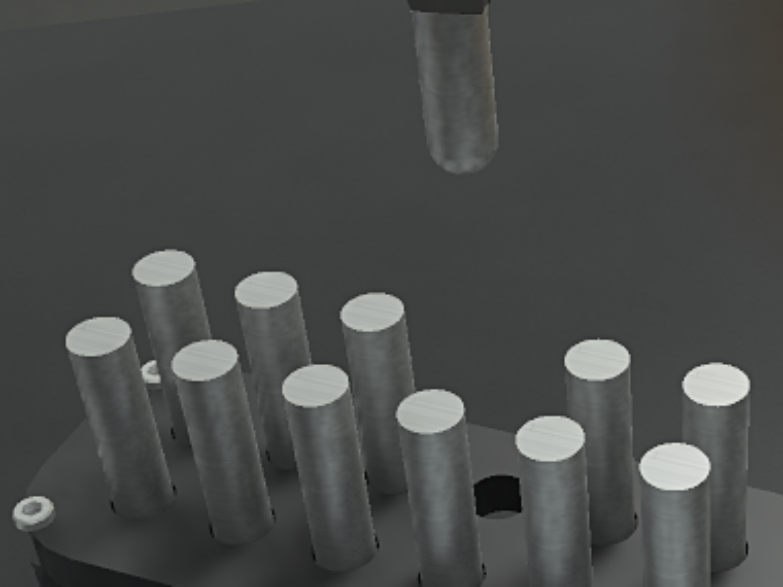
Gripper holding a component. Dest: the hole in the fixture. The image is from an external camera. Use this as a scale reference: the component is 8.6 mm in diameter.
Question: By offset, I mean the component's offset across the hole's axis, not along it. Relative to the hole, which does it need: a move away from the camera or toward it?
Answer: away
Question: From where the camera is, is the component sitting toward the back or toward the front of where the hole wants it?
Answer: front
